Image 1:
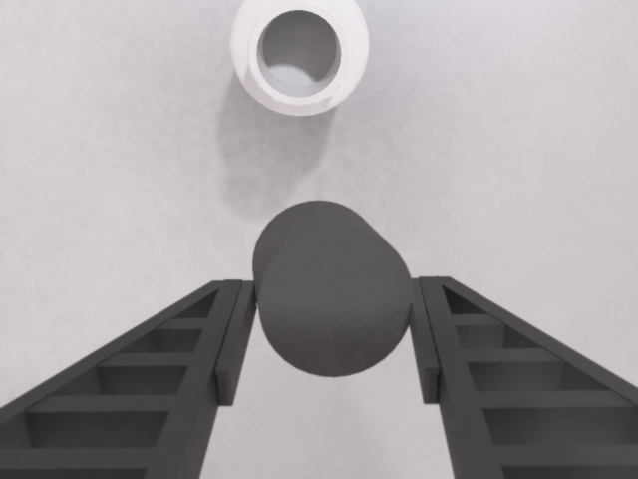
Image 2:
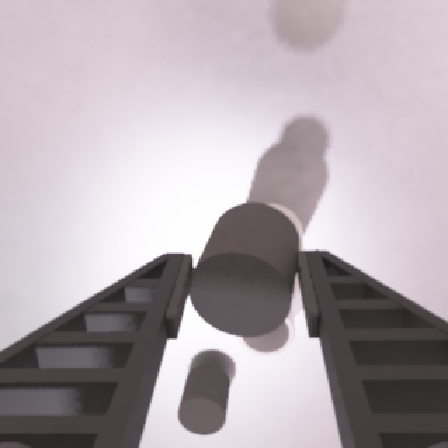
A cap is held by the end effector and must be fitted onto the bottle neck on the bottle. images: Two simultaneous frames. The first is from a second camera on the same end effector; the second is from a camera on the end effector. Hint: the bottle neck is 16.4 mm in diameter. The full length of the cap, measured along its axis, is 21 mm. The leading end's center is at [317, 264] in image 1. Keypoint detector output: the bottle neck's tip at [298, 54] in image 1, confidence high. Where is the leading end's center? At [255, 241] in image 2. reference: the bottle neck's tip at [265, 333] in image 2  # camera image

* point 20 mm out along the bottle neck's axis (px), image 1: [297, 65]
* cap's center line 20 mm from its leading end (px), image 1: [336, 300]
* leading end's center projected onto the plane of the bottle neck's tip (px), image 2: [257, 226]
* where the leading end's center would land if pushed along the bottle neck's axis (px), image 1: [316, 246]
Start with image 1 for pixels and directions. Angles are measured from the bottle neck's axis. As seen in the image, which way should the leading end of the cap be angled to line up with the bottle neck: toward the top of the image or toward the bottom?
top
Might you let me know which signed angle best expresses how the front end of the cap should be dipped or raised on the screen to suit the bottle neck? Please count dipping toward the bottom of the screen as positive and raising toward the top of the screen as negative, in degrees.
-6.0°
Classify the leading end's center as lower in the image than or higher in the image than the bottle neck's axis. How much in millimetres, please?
lower, 32.1 mm
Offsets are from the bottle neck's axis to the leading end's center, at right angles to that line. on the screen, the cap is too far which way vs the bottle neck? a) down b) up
a
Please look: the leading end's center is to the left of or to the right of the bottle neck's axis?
right
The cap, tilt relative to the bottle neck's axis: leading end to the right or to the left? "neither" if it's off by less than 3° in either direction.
left
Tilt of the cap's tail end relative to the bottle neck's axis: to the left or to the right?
right
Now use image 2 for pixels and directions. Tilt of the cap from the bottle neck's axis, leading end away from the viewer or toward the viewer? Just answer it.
toward
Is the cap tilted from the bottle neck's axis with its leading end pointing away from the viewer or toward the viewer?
toward
